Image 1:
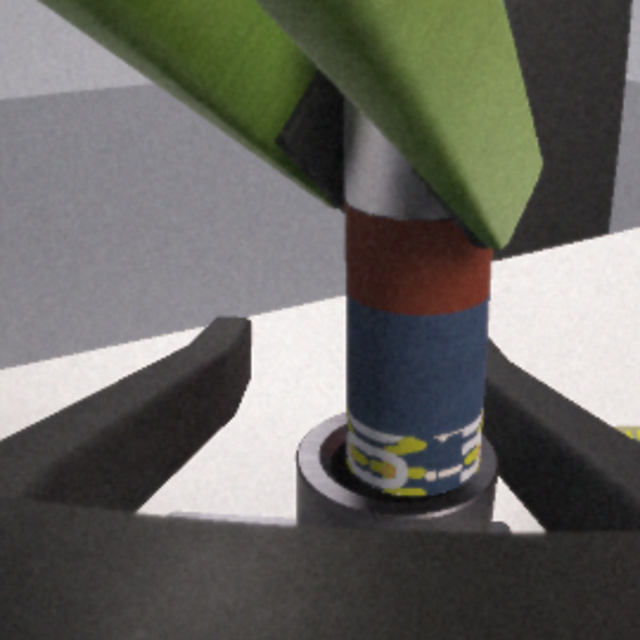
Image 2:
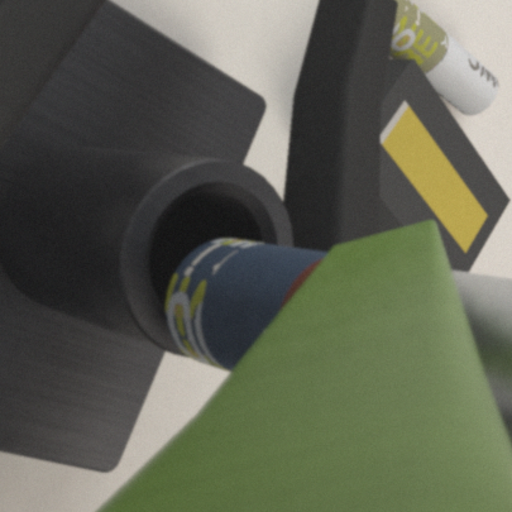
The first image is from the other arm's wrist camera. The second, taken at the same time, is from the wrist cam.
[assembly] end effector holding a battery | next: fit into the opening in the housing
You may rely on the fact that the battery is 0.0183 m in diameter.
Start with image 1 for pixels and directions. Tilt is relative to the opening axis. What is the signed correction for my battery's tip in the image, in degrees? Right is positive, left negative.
-2°
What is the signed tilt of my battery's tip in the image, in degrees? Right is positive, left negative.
2°
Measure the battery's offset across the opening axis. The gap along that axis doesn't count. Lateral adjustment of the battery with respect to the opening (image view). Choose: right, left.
Left
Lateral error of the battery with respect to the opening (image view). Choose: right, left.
Right
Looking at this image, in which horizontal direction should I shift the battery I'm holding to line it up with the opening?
To the left.
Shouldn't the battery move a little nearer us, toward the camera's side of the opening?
No
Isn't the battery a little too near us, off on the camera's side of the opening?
Yes
